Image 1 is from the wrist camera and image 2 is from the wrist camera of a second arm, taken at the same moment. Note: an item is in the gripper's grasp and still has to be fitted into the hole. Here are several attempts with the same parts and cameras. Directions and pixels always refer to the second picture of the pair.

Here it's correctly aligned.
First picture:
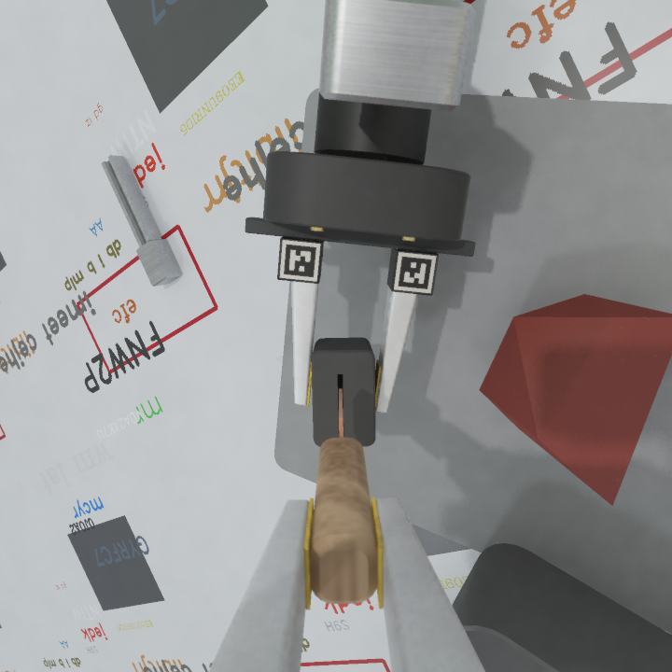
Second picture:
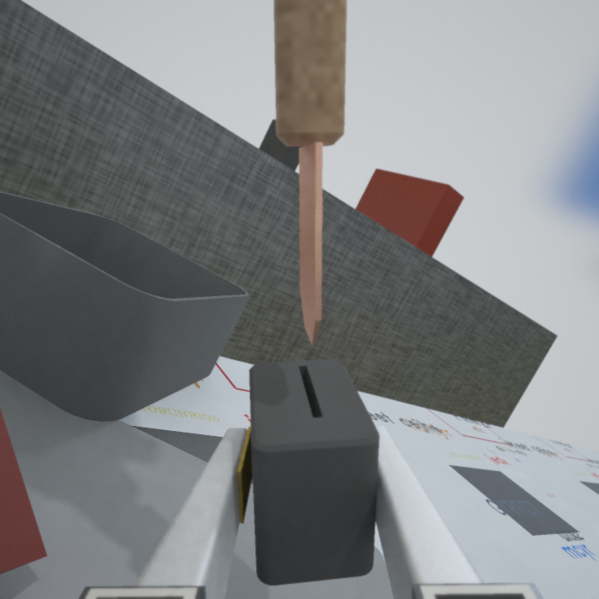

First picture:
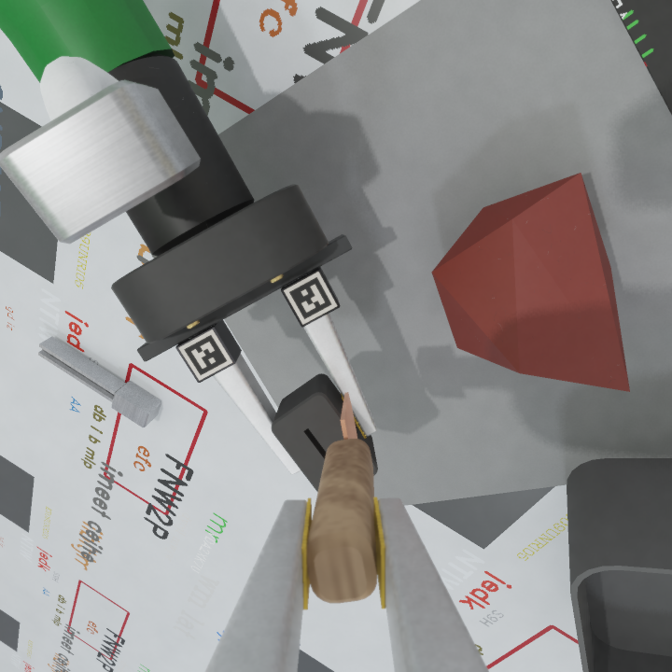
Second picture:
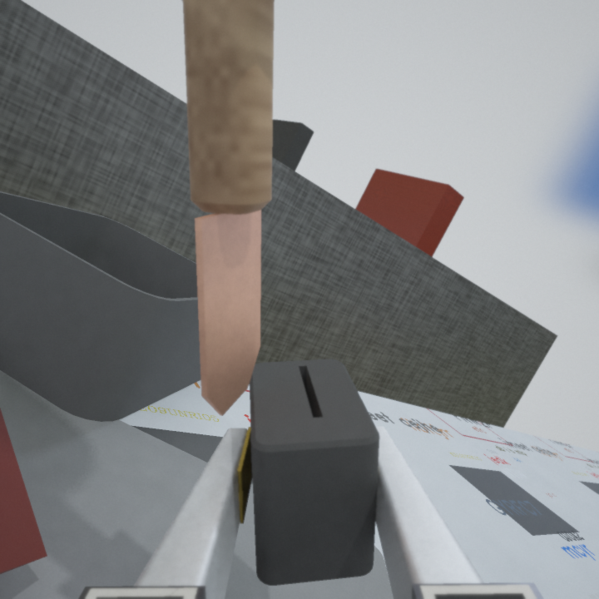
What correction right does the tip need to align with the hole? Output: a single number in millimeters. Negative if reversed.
17.1
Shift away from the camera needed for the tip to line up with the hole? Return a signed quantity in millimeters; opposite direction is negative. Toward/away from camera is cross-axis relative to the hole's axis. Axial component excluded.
7.3
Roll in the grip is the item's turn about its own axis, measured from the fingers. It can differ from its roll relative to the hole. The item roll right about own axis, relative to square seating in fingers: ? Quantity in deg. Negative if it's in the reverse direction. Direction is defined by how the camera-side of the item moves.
9
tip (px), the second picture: (234, 401)
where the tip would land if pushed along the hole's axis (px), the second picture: (234, 406)

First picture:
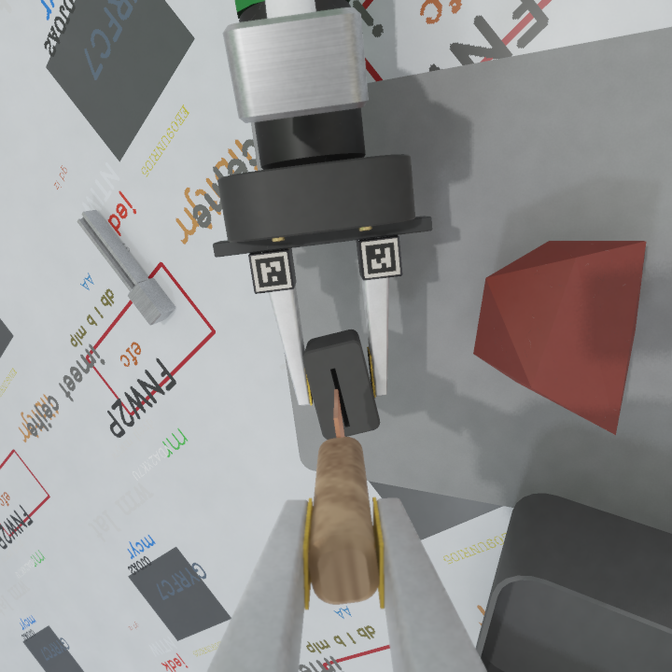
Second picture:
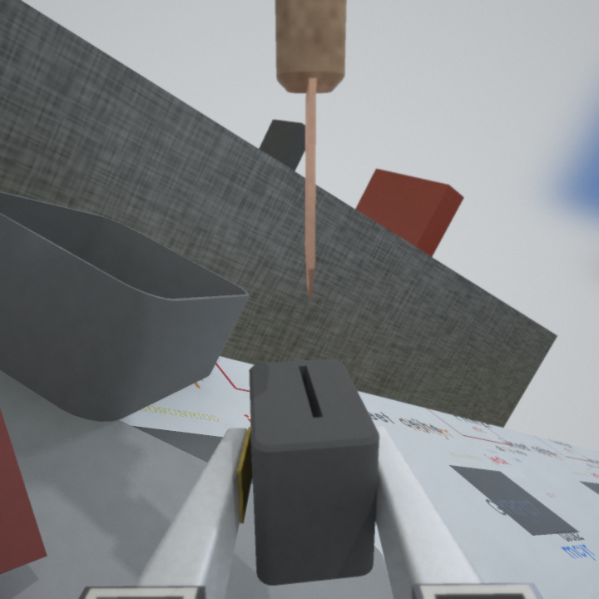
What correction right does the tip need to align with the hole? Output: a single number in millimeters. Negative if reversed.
0.0
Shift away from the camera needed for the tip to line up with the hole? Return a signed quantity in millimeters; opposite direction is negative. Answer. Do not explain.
-0.3
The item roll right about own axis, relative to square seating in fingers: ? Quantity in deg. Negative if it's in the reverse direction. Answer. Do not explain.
7
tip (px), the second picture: (309, 291)
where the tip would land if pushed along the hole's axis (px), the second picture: (309, 388)

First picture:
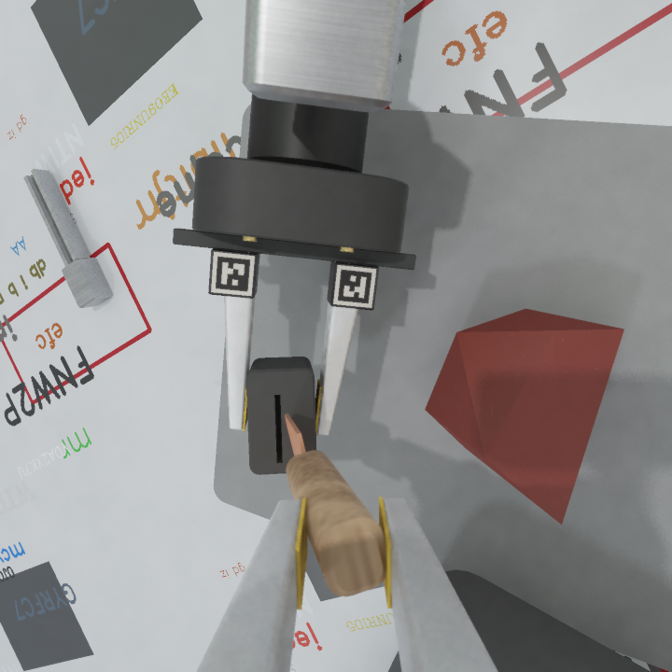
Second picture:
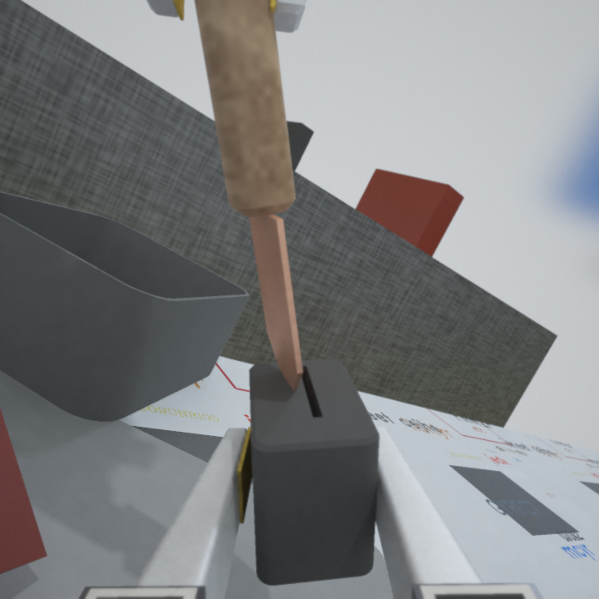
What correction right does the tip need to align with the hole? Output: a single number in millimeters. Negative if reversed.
5.4
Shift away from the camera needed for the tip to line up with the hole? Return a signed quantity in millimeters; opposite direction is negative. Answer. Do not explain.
-4.7
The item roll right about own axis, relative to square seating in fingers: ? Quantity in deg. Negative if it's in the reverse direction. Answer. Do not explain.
13
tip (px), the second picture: (287, 378)
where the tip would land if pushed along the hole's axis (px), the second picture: (287, 380)

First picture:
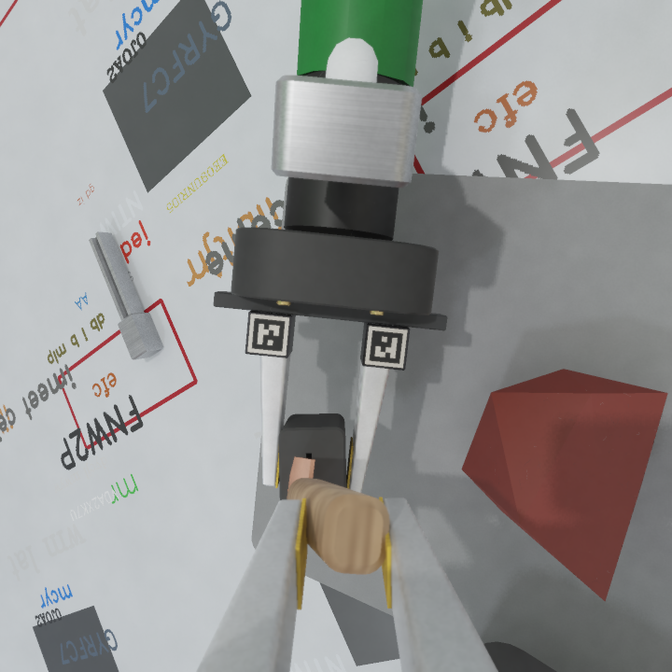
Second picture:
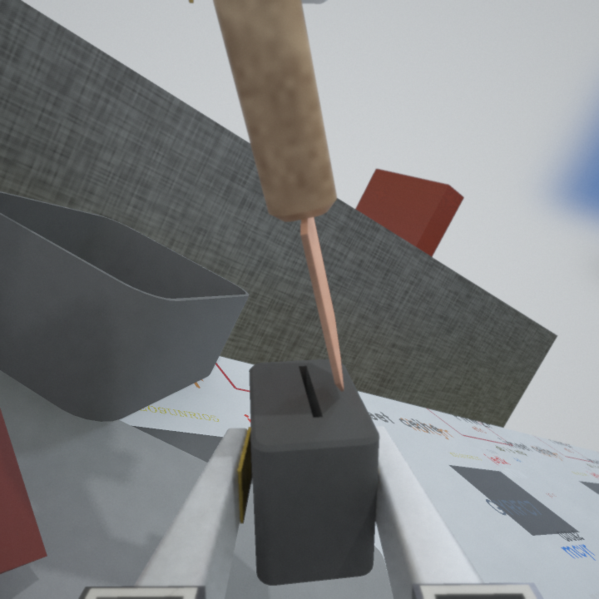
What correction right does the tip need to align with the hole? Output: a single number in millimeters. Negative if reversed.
-7.4
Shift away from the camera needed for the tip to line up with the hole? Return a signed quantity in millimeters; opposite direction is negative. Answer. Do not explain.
-1.5
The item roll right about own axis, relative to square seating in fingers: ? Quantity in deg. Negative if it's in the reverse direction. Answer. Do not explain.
-8
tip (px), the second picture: (340, 373)
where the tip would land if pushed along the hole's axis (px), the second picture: (340, 386)

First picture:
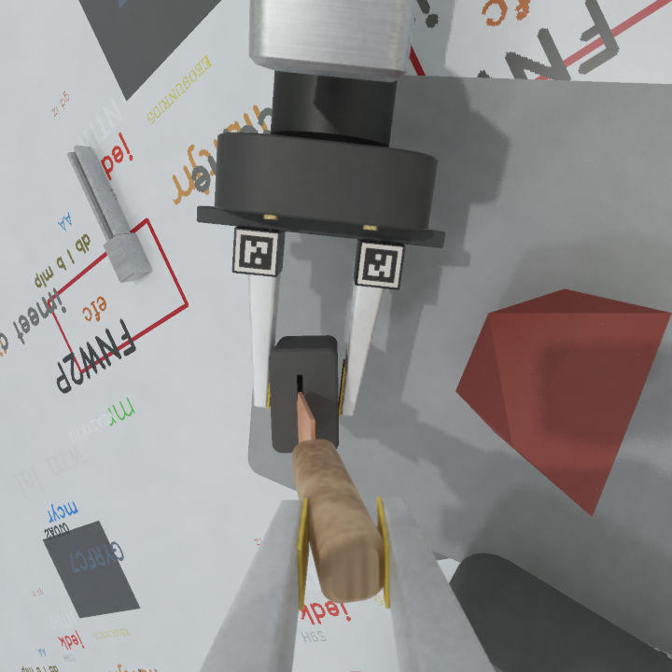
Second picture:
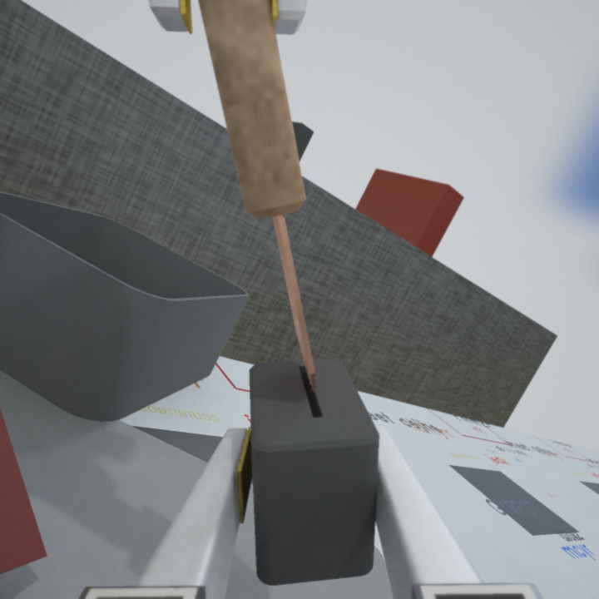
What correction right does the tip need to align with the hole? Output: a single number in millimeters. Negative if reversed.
-0.3
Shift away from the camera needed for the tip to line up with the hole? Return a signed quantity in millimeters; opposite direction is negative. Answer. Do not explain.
-4.3
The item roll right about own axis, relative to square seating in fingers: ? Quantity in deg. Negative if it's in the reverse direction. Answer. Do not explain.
0
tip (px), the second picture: (310, 379)
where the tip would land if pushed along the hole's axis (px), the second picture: (310, 380)
